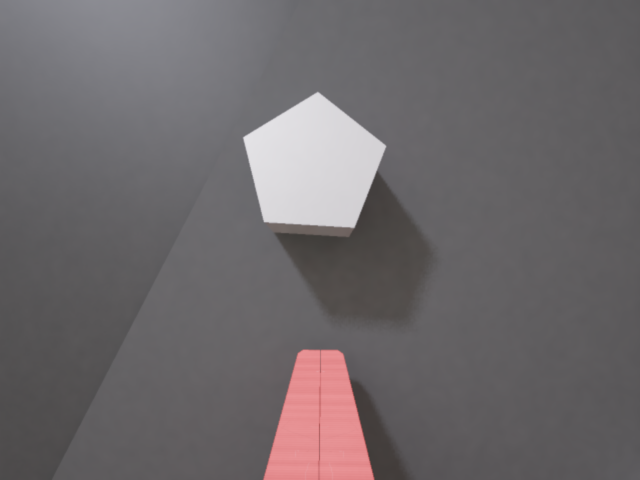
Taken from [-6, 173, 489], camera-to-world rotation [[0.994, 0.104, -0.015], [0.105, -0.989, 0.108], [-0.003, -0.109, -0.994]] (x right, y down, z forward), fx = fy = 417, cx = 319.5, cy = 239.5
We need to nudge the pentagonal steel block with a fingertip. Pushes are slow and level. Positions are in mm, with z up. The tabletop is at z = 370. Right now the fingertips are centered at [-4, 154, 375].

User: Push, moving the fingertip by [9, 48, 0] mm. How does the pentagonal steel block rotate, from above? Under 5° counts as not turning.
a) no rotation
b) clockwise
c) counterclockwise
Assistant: c

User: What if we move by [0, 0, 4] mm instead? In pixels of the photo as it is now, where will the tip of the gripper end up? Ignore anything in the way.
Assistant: [320, 361]

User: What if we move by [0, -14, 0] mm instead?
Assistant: [314, 415]
